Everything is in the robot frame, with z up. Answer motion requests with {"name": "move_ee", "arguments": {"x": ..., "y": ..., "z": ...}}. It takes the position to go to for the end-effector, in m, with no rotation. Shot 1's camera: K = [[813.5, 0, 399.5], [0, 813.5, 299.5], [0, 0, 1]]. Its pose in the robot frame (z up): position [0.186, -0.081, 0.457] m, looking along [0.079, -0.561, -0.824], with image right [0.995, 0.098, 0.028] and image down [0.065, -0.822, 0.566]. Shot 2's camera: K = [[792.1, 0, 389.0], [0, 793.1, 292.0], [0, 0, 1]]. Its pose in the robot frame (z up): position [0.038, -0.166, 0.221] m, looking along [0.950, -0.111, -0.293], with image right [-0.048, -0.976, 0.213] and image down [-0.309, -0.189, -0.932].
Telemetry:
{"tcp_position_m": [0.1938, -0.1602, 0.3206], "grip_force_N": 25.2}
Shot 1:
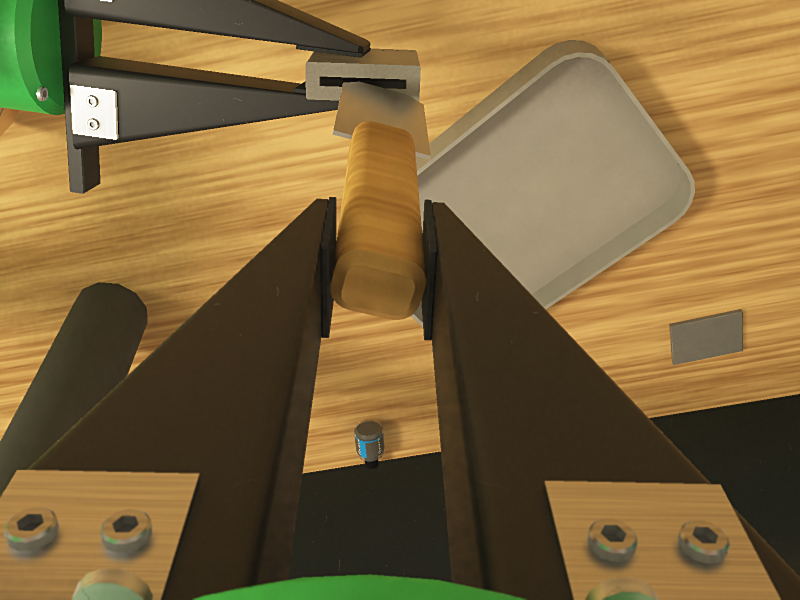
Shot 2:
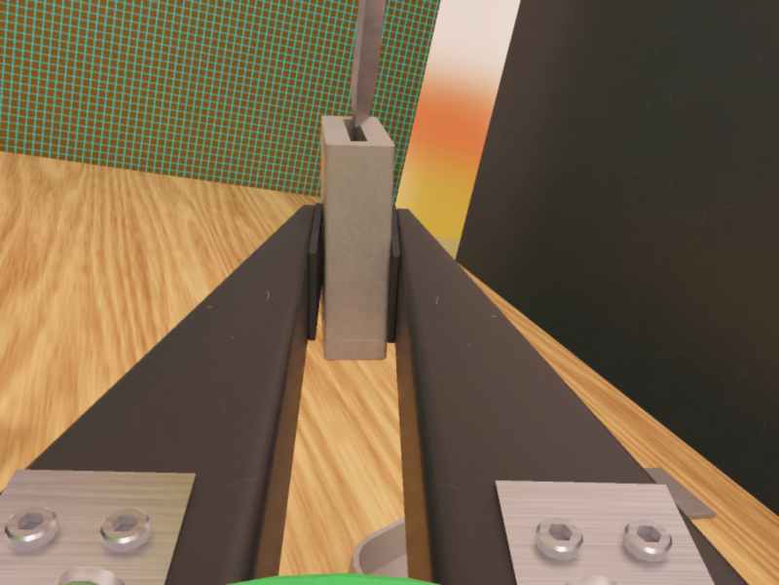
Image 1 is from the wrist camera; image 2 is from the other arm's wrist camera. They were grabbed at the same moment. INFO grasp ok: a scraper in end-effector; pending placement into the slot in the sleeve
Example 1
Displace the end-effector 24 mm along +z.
{"name": "move_ee", "arguments": {"x": 0.1938, "y": -0.1602, "z": 0.3446}}
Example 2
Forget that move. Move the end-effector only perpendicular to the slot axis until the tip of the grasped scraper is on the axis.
{"name": "move_ee", "arguments": {"x": 0.1872, "y": -0.1590, "z": 0.3201}}
